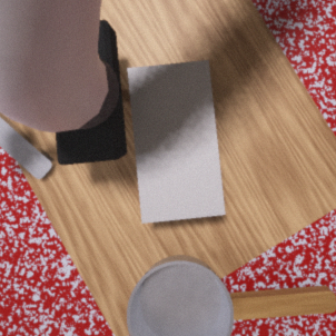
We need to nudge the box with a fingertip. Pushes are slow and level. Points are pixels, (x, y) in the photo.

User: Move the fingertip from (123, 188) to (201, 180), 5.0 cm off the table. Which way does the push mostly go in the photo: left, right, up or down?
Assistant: right

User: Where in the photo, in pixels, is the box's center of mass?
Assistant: (176, 138)

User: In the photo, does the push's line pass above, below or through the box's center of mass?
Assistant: Below it

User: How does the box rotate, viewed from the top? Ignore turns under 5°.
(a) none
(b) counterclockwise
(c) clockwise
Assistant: b
